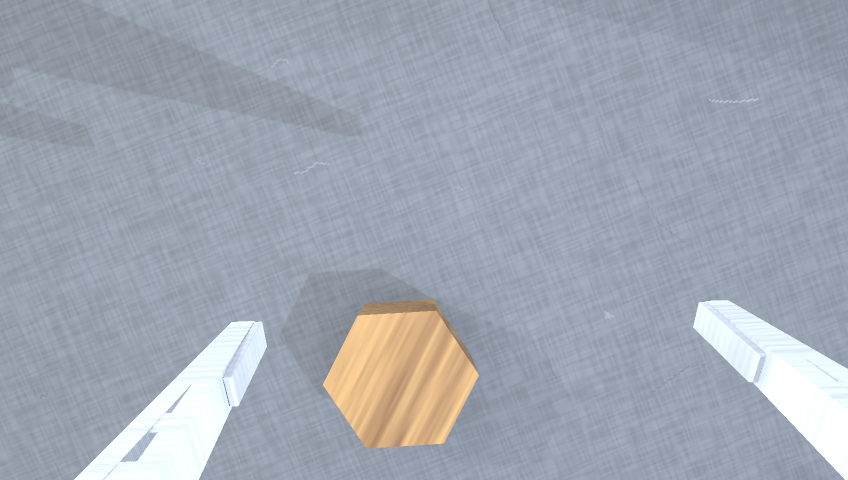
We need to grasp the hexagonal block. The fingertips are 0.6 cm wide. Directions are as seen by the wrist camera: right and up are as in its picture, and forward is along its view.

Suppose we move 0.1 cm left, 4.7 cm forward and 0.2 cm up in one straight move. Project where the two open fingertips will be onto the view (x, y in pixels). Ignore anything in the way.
(319, 292) and (597, 280)

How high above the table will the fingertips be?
3.8 cm

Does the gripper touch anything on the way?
No.

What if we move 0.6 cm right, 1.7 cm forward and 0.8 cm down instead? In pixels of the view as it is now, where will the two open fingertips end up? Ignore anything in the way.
(316, 352) and (676, 335)

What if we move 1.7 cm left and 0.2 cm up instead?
(175, 324) and (606, 305)

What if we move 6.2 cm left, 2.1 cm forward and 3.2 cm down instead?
(33, 452) and (380, 436)

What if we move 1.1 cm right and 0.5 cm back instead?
(315, 339) and (771, 318)
